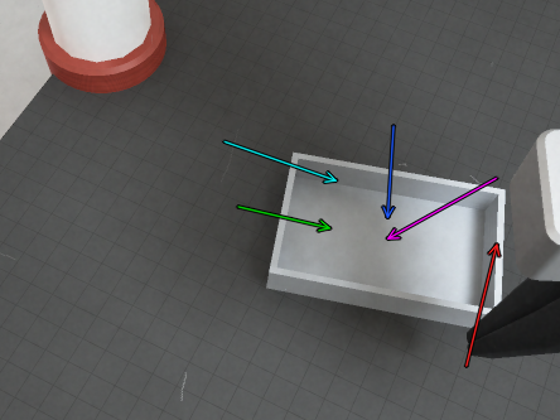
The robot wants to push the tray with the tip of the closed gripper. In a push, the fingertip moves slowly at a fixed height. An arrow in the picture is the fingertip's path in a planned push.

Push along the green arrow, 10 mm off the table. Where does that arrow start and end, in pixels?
From (238, 206) to (329, 228)

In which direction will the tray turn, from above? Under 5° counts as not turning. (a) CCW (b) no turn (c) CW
b
